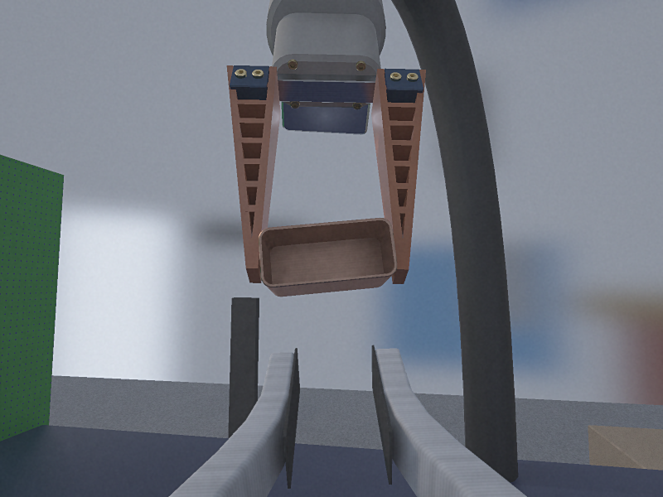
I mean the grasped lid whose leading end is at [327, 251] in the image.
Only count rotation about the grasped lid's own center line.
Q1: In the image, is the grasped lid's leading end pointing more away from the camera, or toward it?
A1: toward

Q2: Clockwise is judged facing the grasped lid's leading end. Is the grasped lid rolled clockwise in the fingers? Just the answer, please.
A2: no
